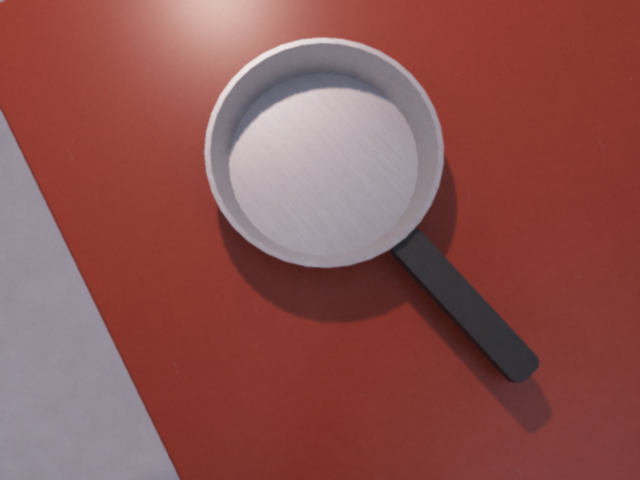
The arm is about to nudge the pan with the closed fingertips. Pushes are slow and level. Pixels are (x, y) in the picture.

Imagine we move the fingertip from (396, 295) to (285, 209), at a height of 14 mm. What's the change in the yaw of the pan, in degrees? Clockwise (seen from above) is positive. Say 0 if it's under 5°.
29
